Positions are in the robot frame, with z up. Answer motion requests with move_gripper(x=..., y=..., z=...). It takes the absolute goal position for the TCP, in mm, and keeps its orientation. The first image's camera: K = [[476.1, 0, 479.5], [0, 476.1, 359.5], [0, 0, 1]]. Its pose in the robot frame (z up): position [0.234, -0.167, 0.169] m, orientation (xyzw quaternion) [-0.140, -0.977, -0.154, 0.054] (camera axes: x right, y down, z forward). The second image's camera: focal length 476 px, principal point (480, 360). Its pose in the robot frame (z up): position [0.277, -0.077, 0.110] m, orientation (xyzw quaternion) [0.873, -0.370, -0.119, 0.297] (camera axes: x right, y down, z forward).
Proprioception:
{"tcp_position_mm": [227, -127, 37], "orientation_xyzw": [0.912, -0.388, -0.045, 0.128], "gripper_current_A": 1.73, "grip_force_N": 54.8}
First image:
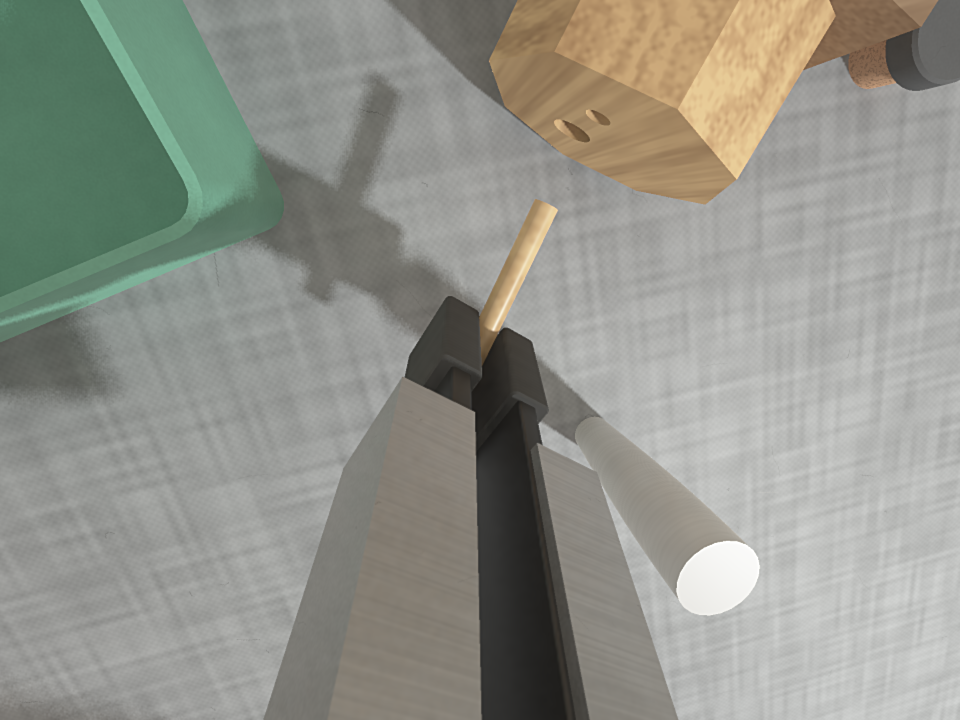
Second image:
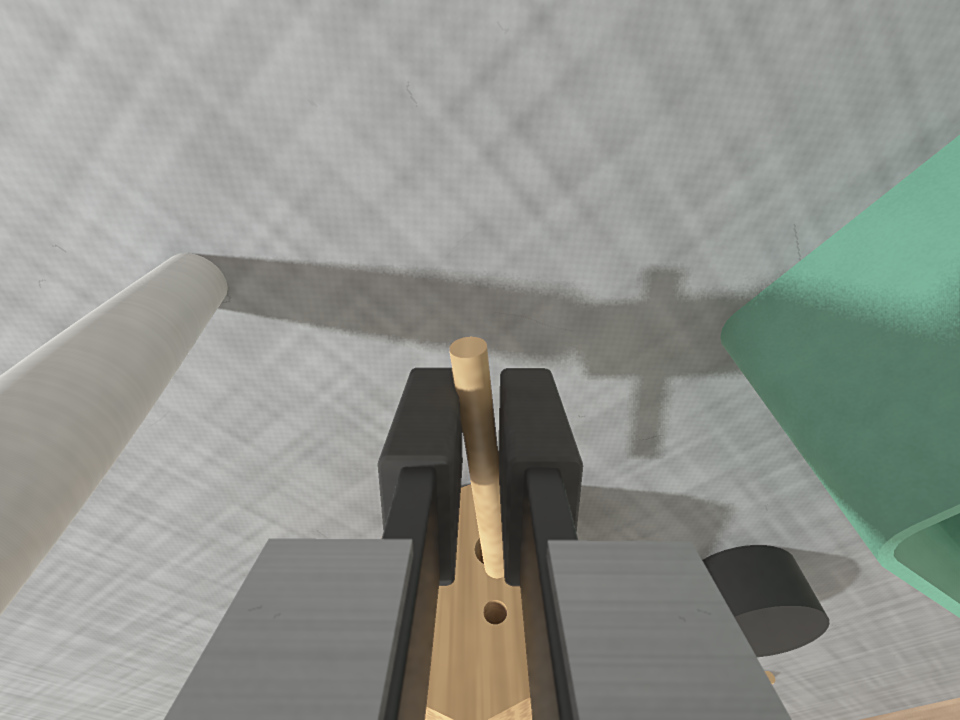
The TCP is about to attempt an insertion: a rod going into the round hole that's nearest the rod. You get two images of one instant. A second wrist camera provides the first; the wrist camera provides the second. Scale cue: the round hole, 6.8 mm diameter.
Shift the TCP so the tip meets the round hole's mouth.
move_gripper(x=210, y=-144, z=37)
